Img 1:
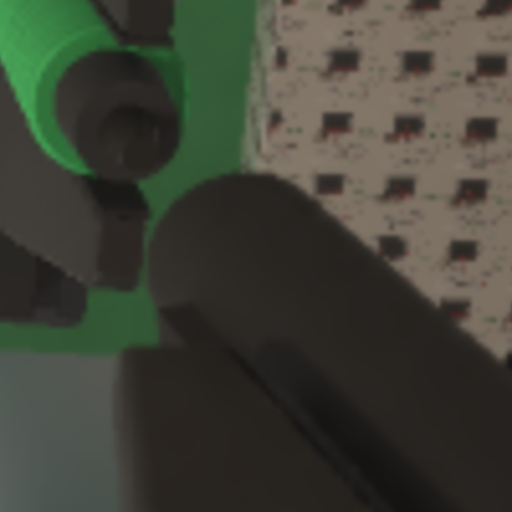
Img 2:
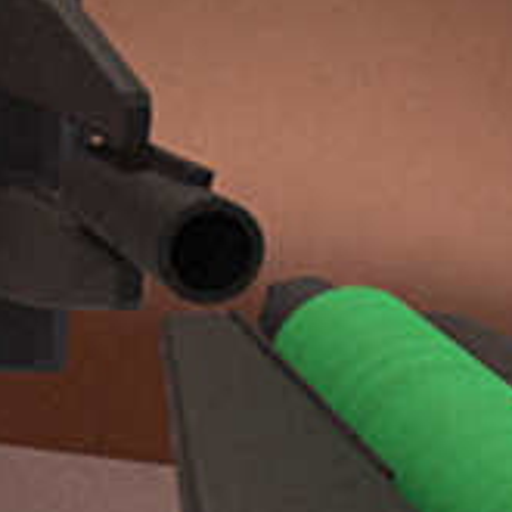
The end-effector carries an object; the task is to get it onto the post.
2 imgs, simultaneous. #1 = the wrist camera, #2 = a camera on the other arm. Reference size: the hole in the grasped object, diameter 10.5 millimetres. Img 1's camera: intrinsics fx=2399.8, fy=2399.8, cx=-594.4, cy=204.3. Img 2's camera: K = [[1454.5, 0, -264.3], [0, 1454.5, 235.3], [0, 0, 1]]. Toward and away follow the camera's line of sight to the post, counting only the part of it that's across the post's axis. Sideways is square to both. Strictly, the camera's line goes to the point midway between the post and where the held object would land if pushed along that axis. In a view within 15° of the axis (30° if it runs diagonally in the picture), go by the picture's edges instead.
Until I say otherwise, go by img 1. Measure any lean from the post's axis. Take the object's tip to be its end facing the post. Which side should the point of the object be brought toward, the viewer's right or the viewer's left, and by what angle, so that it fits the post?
The viewer's right, 5°
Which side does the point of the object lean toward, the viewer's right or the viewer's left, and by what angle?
The viewer's left, 5°
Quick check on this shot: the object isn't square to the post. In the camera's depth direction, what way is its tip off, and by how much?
Toward the camera, 4°
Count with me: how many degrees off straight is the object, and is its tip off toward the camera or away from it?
4 degrees, toward the camera.
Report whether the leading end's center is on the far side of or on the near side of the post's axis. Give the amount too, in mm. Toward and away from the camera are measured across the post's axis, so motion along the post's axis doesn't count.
2.5 mm to the far side
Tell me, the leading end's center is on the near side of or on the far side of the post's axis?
Far side
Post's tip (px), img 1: (140, 154)
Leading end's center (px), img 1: (237, 259)
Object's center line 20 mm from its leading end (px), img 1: (331, 355)
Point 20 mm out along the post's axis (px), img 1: (182, 225)
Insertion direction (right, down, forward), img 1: [0.13, -0.29, 0.95]
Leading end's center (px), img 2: (210, 252)
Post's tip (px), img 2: (278, 294)
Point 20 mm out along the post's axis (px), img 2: (219, 239)
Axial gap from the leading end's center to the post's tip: 25.1 mm
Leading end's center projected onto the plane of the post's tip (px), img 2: (282, 322)
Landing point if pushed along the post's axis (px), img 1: (178, 166)
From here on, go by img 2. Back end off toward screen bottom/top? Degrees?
Toward screen bottom, 6°
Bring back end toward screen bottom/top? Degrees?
Toward screen top, 6°
